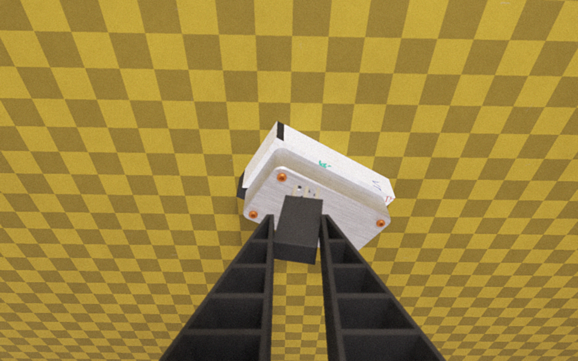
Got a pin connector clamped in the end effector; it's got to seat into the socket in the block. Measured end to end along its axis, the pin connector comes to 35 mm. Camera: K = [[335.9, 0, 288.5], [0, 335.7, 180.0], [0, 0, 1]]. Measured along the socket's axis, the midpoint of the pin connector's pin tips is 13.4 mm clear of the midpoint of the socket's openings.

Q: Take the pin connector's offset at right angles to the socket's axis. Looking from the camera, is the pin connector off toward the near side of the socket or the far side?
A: Near side
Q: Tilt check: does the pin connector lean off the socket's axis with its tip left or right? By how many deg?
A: 10 degrees right
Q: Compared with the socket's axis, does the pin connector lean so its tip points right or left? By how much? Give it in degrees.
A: 10 degrees right
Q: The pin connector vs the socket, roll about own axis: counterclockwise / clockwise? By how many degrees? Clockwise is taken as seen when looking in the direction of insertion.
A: 31 degrees counterclockwise
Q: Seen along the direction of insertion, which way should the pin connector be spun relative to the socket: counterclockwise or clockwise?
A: It should be spun clockwise.
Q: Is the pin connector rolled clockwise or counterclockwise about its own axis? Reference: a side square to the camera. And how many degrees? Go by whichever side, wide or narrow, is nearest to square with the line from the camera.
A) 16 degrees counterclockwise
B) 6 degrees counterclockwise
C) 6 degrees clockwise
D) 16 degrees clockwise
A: B
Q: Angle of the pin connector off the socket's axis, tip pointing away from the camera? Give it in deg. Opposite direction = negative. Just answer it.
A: 0
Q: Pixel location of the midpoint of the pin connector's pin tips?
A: (306, 191)
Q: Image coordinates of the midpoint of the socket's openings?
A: (304, 194)
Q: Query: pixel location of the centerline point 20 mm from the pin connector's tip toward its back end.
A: (300, 224)
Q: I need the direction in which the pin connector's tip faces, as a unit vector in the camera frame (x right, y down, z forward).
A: [0.17, -0.64, 0.74]
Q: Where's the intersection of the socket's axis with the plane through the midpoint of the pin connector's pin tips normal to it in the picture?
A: (305, 213)
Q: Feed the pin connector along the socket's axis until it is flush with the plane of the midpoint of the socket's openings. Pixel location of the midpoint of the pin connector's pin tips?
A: (305, 173)
